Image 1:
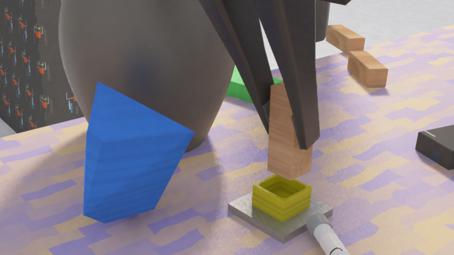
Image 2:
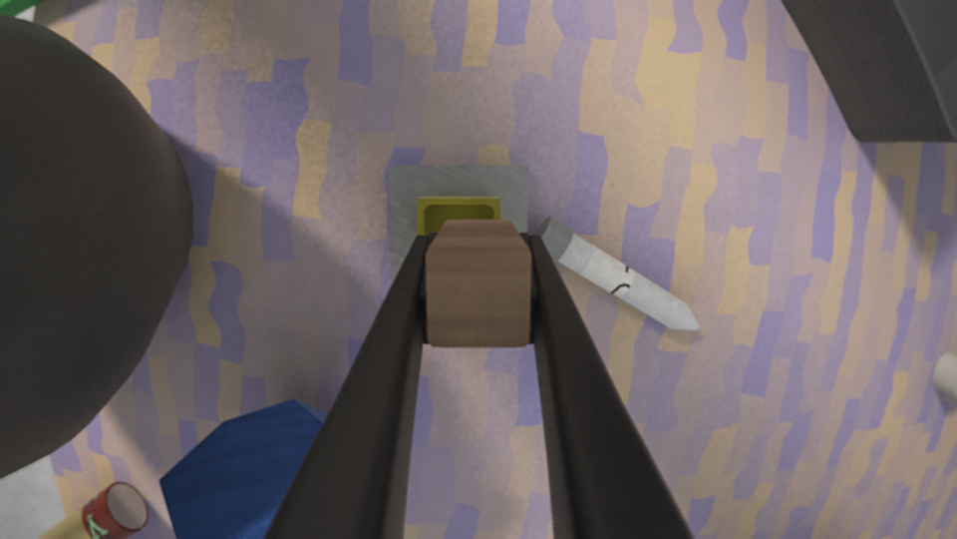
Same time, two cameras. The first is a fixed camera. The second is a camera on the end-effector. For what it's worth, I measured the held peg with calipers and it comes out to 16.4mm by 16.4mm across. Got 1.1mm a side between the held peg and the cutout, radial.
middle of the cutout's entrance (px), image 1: [282, 185]
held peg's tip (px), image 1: [289, 170]
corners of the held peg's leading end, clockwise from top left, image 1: [266, 169], [287, 159], [312, 170], [291, 180]
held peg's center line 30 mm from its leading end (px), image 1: [292, 115]
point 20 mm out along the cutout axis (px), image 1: [285, 151]
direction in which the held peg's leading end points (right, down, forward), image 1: [-0.01, 0.92, 0.40]
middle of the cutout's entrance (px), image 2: [458, 240]
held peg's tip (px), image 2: [478, 253]
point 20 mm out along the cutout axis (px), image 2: [459, 251]
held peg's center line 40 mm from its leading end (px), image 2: [478, 291]
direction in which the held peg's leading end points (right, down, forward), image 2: [0.00, -0.19, 0.98]
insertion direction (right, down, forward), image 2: [-0.04, -0.18, 0.98]
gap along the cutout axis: 12.1 mm
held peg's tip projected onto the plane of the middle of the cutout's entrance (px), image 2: [476, 246]
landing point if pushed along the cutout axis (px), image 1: [287, 190]
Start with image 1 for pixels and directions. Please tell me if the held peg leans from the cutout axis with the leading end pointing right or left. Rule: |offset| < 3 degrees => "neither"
neither
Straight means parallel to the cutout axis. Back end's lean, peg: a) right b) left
b
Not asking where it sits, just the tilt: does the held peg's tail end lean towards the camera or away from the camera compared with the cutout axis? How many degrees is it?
away, 1 degree
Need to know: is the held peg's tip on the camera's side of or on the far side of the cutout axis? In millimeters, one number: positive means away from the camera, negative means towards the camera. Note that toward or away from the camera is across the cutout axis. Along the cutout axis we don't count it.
-4.3
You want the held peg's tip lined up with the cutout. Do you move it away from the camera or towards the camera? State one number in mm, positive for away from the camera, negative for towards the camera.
4.3
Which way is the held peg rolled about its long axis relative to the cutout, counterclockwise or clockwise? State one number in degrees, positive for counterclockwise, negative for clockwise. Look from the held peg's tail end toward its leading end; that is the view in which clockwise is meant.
0
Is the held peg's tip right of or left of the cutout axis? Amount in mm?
right, 2.6 mm
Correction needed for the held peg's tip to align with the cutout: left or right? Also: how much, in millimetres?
left, 2.6 mm
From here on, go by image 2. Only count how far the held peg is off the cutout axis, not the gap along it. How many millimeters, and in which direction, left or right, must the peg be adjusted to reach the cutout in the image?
4.7 mm, left
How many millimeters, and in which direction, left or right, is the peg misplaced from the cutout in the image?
4.7 mm, right
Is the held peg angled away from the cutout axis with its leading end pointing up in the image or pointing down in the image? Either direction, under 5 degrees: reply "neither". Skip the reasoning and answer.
neither
